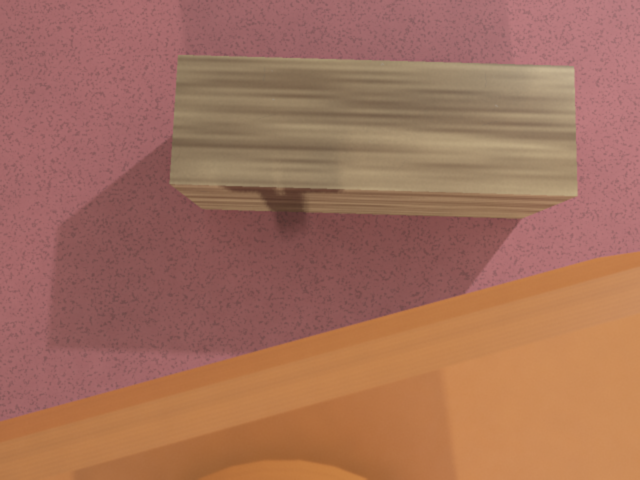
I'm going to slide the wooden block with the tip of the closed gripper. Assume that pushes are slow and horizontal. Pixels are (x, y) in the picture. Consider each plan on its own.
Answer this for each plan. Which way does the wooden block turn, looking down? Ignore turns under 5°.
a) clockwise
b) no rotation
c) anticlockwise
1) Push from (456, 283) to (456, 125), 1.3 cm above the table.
c
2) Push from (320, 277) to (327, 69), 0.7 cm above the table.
a
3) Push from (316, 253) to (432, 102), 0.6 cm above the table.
c
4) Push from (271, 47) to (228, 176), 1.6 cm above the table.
c
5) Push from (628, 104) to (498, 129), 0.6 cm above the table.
b
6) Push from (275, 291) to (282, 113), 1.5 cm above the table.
a
